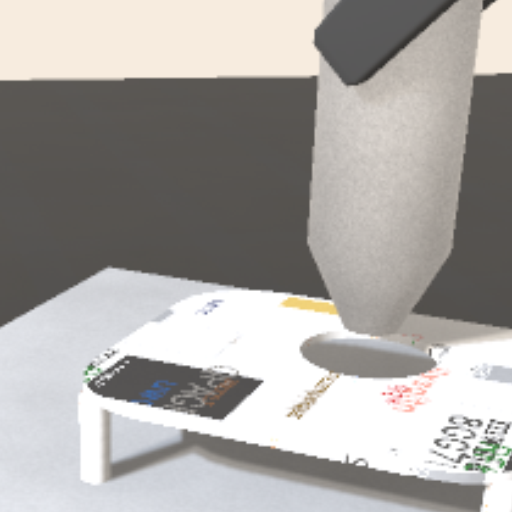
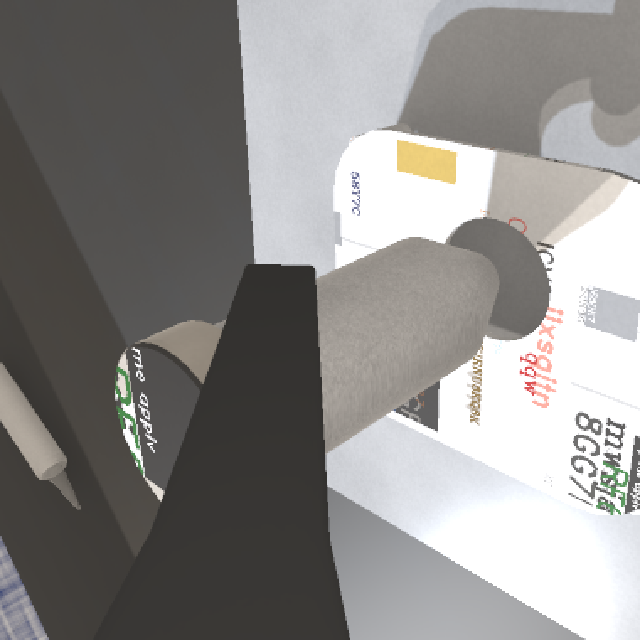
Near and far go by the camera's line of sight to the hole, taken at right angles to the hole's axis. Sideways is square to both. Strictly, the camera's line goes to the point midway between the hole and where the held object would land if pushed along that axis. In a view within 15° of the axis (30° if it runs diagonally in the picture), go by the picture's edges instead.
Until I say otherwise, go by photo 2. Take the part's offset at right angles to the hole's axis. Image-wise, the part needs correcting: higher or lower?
Lower
